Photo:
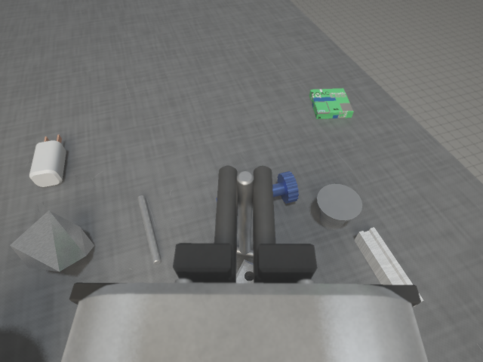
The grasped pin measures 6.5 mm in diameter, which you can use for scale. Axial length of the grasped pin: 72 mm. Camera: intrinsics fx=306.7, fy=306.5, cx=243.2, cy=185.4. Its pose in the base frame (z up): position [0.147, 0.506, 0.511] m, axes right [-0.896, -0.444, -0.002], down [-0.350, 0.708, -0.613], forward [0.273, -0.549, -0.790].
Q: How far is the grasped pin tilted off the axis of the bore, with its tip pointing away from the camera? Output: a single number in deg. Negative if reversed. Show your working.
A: Tip at (244, 249)
50 mm back along its center line: (245, 205)
If it were straight, that would be at (245, 199)
The difference has a component of 5.3 px towards the camera
At about 1.84 px/mm, that's 5.3 / 1.84 = 2.9 mm
Its back end leans asin(2.9 / 50) = 3° that way, so its tip points away from the camera
=> 3
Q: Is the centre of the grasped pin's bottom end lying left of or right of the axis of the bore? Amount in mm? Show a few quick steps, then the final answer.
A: Tip at (244, 249), bore at (249, 276)
Gap along the axis ≈ 39.8 mm
Pushed straight in, it lands at (244, 275)
Its miss has a component of 4.6 px left
Scale that way ≈ 1.47 px/mm
Offset = 4.6 / 1.47 = 3.1 mm
=> 3.1 mm left
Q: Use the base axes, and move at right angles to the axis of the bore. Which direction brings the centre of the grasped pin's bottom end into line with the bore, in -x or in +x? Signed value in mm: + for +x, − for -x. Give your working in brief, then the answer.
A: Move right ≈ 3.1 mm, along [-0.91, -0.42, 0.00]
Move away from the camera ≈ -0.2 mm, along [0.42, -0.91, 0.00]
x: 3.1 × -0.91 + -0.2 × 0.42 = -2.9 mm
=> -2.9
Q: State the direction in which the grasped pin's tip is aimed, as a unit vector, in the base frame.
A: [0.03, -0.05, -1.00]
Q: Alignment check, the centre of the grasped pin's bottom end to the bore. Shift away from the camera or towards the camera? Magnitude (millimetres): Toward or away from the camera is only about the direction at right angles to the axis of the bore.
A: 0.2 mm towards
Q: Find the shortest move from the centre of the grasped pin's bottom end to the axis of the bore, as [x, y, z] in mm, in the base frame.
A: [-2.9, -1.2, 0.0]
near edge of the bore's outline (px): (249, 281)
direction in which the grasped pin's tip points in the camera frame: [0.00, 0.57, 0.82]
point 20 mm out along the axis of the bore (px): (249, 264)
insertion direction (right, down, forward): [0.00, 0.61, 0.79]
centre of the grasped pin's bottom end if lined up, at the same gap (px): (250, 250)
